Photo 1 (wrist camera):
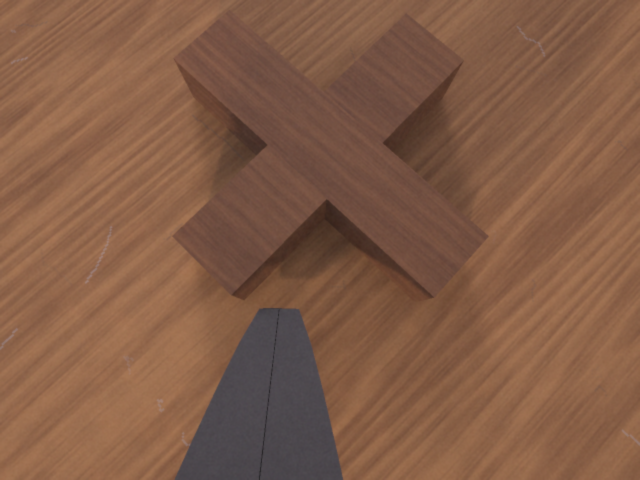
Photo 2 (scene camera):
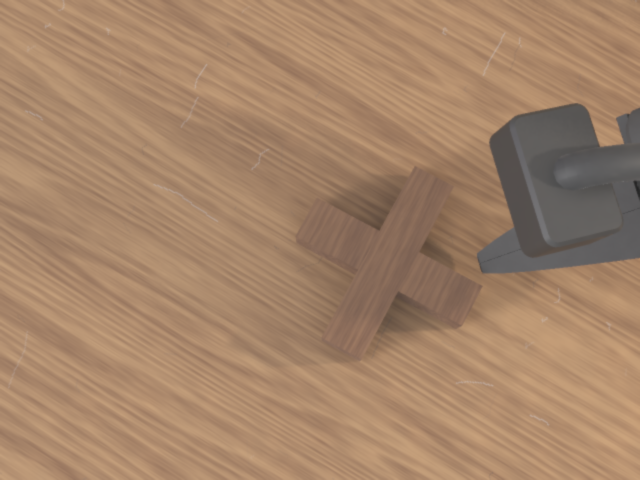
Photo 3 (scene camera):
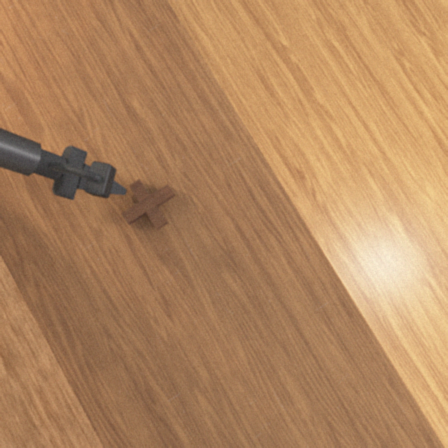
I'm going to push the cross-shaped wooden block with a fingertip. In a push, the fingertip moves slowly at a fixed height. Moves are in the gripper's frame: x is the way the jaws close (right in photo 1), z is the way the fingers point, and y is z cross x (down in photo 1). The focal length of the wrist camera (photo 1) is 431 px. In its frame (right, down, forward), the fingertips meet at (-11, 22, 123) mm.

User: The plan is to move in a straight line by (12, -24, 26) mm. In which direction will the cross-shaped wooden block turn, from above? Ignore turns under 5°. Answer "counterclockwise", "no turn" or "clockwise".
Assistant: no turn
